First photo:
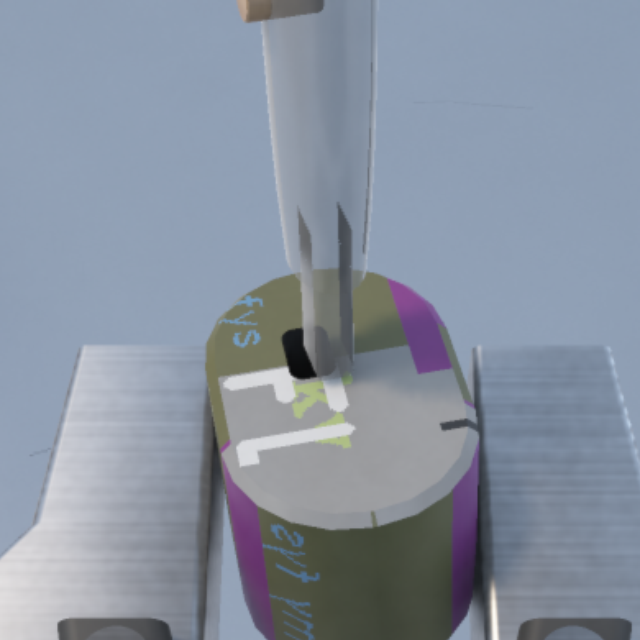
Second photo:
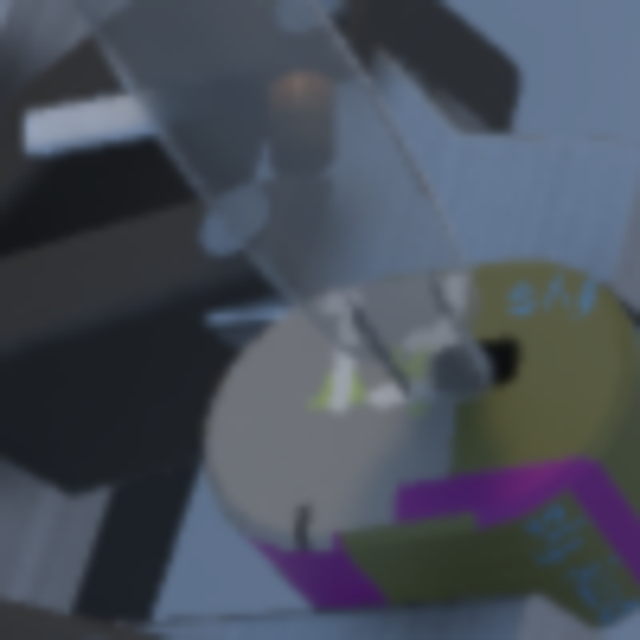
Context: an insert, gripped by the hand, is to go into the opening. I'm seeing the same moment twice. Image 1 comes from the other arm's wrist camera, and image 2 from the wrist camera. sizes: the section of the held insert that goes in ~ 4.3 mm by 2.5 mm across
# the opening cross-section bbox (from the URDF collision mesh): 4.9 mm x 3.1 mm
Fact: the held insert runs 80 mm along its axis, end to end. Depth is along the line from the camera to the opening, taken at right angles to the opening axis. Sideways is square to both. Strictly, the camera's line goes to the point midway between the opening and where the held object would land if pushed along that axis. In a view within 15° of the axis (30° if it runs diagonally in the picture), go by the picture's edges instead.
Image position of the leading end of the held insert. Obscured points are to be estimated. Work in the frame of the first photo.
(328, 358)
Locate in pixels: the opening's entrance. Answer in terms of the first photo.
(308, 352)
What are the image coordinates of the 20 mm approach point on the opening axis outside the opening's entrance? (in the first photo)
(285, 98)
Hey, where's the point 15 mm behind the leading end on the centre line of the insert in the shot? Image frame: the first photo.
(322, 163)
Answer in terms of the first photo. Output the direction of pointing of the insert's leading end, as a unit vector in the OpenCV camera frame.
[0.02, 0.73, 0.68]
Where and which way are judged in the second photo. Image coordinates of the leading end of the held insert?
(450, 385)
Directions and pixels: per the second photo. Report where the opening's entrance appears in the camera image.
(476, 365)
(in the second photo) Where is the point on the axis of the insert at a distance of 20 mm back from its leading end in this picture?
(340, 221)
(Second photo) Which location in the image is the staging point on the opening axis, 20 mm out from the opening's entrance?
(343, 188)
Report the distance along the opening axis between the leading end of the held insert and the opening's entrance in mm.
0.3 mm
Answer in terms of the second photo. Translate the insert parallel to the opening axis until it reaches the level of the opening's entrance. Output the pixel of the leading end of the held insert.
(452, 387)
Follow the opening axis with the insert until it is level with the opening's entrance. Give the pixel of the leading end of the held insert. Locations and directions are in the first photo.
(328, 361)
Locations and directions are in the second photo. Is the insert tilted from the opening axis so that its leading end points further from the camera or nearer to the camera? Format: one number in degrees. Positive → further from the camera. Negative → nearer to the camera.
4
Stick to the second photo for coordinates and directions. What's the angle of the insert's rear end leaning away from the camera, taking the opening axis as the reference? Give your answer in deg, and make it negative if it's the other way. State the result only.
-4
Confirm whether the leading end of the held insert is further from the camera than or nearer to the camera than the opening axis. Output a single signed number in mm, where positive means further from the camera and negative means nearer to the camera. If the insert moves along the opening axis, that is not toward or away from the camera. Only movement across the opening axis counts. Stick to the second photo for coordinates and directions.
-0.2
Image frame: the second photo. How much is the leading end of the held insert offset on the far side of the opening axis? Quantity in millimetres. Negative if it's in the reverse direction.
-0.2
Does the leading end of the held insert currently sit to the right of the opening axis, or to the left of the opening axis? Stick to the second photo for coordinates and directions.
left
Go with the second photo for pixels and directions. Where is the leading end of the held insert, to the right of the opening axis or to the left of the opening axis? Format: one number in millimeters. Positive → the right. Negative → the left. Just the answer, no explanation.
-1.7
